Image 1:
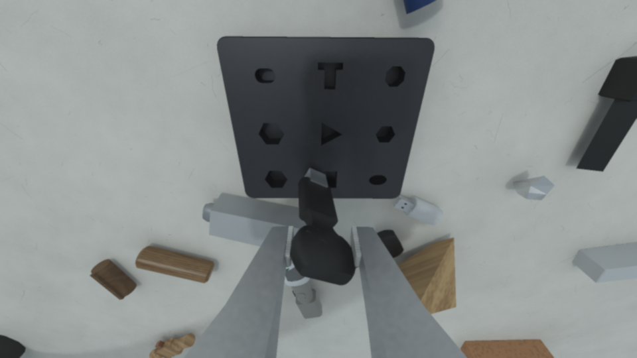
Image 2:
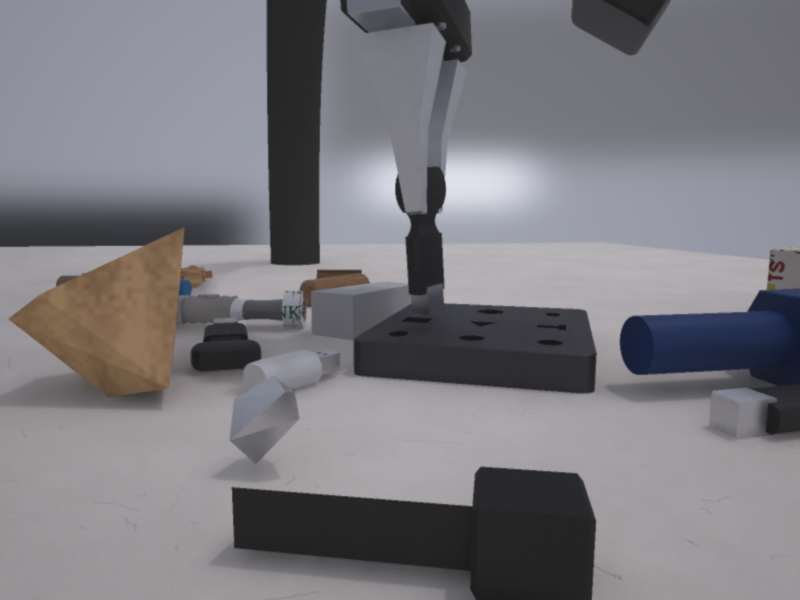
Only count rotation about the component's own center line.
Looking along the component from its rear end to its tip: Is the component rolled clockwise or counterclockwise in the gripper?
clockwise
